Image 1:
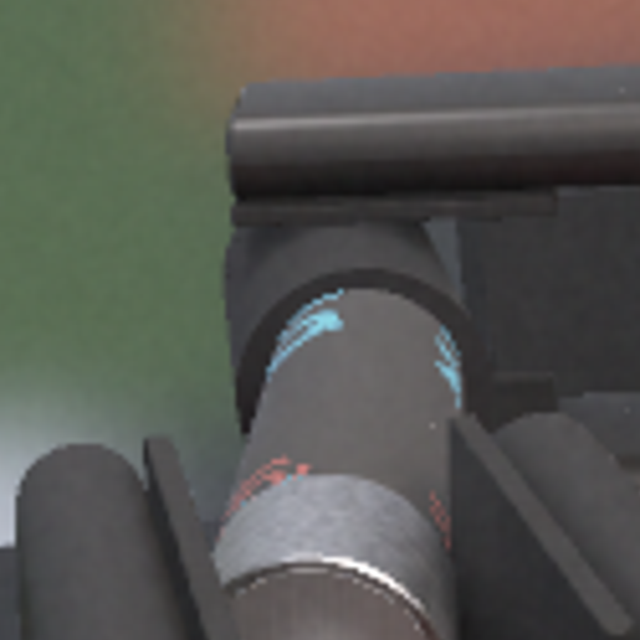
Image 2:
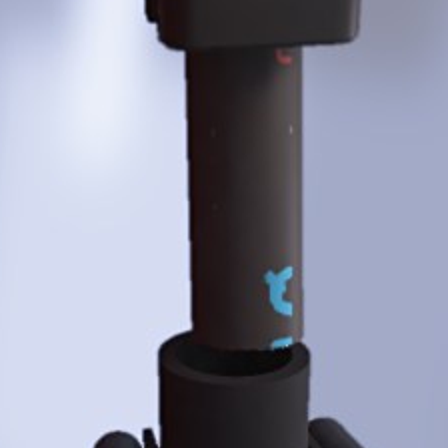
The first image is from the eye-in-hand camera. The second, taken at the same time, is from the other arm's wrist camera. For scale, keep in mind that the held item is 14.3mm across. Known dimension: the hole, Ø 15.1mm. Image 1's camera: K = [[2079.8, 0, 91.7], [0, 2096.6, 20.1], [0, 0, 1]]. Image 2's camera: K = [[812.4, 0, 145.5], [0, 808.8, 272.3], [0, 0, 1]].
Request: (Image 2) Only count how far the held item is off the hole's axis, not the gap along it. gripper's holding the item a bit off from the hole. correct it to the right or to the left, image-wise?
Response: to the left
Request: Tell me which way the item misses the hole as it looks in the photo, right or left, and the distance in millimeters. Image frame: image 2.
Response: Right, 1.7 millimeters
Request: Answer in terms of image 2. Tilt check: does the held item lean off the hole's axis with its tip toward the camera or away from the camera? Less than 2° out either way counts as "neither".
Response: Toward
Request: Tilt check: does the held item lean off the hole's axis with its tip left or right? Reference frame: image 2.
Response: Right
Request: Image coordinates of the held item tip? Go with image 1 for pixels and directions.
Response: x=366, y=380
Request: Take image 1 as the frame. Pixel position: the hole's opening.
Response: x=364, y=394
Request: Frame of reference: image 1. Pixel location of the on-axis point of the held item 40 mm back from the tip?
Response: x=330, y=608
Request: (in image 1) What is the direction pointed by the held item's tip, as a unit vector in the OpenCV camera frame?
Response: [0.18, -0.15, 0.97]
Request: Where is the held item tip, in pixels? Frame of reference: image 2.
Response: x=246, y=338
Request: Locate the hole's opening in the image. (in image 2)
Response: x=233, y=352
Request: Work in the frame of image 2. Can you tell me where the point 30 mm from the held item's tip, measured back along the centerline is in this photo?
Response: x=243, y=99
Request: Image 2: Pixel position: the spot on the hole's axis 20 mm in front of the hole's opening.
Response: x=235, y=200
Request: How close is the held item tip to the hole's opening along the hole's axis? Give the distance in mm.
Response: 1.9 mm
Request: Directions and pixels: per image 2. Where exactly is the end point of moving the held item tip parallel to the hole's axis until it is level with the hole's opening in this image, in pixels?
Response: x=246, y=351
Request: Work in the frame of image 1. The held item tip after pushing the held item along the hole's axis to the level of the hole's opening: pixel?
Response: x=364, y=372
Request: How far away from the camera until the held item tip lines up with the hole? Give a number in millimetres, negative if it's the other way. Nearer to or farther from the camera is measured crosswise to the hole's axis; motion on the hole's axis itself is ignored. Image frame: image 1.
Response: 1.7
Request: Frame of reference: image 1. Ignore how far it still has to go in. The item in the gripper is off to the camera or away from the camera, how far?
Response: To the camera, 1.7 mm.
